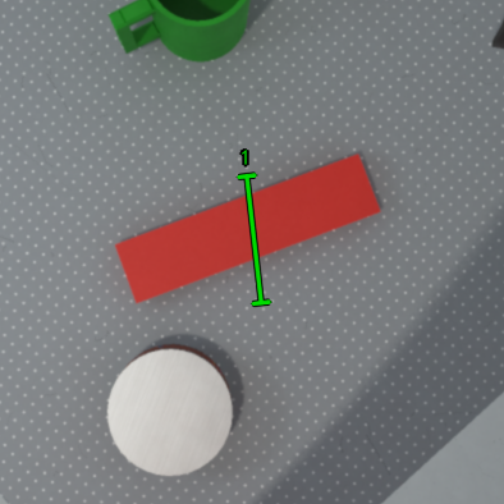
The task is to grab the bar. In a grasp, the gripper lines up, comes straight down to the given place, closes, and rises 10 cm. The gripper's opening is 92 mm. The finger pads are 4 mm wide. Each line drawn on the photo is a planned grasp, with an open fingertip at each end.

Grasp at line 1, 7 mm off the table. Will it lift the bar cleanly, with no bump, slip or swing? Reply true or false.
true
